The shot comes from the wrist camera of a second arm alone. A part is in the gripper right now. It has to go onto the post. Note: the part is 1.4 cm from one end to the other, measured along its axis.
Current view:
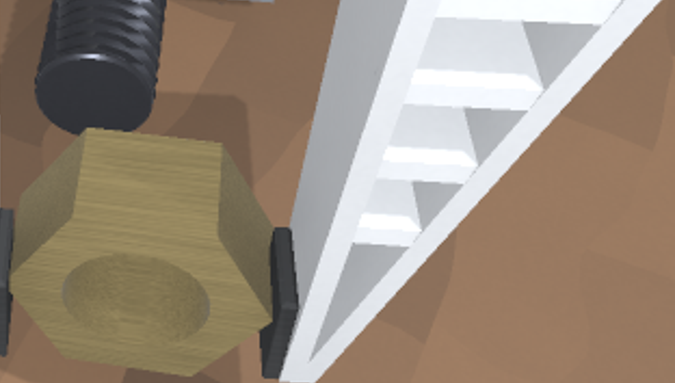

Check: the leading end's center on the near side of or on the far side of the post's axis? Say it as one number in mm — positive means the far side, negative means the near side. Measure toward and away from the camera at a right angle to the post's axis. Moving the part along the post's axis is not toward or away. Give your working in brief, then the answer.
Leading end at [145, 209], post at [93, 99]
Gap along the axis ≈ 17.4 mm
Pushed straight on, it lands at [157, 106]
Its miss has a component of 2.7 px to the near side
Scale that way ≈ 5.51 px/mm
Offset = 2.7 / 5.51 = 0.5 mm
Final answer: -0.5
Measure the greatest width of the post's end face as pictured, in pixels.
112 px
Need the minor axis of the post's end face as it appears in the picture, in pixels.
79 px
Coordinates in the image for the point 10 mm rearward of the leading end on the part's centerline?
[137, 275]
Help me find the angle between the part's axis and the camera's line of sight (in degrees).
49 degrees
